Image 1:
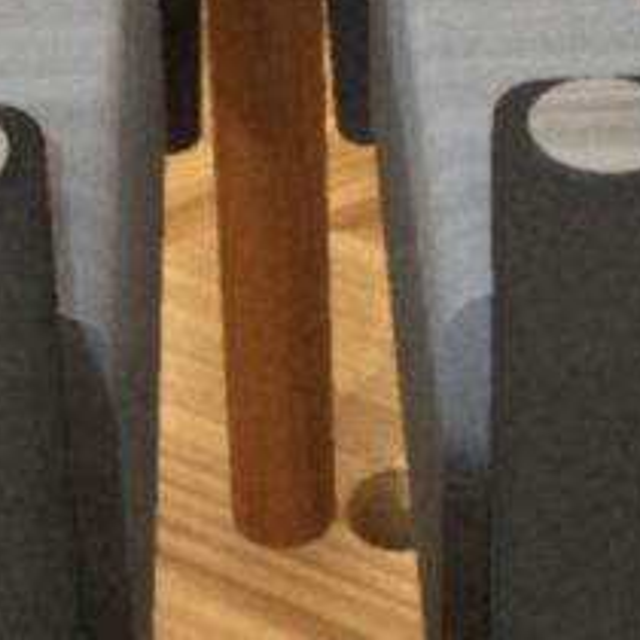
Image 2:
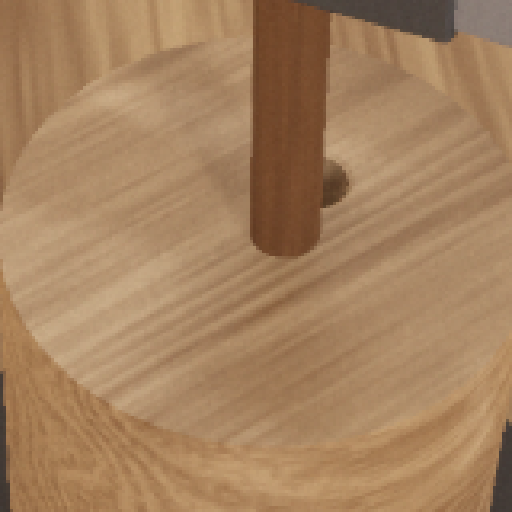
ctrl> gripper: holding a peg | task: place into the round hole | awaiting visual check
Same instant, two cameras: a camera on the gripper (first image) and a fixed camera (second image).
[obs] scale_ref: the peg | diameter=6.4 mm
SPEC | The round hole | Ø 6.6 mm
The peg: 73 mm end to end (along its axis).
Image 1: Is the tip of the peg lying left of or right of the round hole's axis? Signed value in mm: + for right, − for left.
-7.1

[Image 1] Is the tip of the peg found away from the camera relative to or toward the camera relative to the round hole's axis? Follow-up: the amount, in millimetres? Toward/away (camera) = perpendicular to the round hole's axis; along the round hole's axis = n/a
0.2 mm toward

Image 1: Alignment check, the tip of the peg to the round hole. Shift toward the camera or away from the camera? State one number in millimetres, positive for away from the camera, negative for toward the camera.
0.2

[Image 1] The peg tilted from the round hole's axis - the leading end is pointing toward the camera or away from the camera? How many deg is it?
2° toward
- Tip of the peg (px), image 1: (283, 509)
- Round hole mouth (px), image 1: (399, 503)
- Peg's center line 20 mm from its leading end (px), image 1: (274, 252)
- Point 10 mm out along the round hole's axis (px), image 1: (395, 384)
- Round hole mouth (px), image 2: (312, 178)
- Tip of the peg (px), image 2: (285, 231)
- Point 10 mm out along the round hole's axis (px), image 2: (318, 103)
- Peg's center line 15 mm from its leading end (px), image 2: (288, 112)
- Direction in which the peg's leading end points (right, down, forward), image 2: [-0.05, 0.72, 0.69]
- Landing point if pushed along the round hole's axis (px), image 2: (284, 233)
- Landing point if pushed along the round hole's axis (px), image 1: (284, 512)

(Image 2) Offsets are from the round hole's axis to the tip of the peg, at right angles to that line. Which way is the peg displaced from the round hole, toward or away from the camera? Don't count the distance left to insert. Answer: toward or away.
toward

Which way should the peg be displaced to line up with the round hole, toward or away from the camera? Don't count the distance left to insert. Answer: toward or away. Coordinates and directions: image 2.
away
